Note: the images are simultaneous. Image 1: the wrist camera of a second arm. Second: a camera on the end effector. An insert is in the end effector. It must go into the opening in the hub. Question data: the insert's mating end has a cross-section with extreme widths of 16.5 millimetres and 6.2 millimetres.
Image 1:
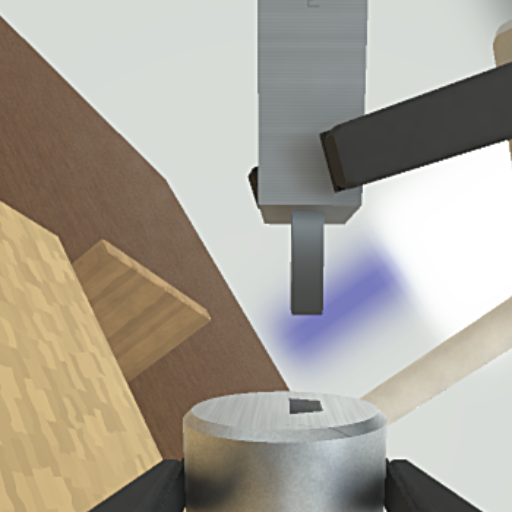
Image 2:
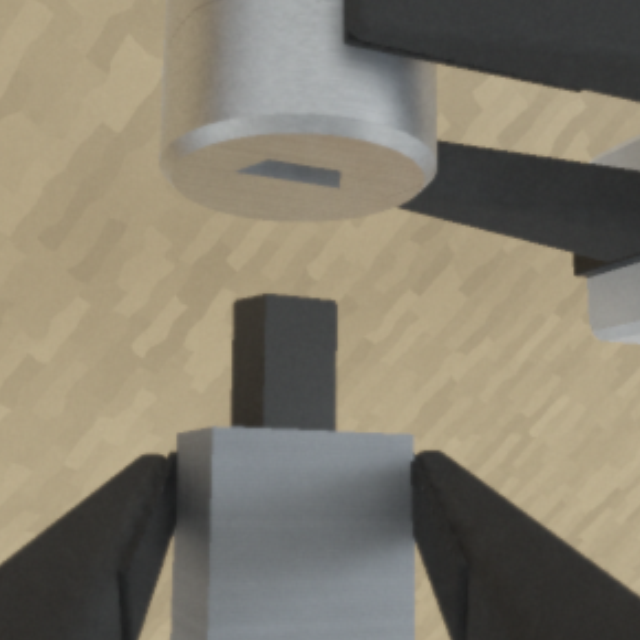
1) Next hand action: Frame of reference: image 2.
It's lined up and straight, so guide it straight in.
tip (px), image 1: x=305, y=313
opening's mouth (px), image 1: x=305, y=405
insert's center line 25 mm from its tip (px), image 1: x=307, y=185
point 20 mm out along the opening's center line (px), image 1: x=306, y=310
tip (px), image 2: x=293, y=300
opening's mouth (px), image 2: x=296, y=173
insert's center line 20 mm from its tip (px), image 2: x=292, y=438
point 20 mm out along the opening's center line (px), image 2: x=294, y=305
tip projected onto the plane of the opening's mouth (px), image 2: x=295, y=173
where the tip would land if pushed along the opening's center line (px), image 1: x=305, y=405
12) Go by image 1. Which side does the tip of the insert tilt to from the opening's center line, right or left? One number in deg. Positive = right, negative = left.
0
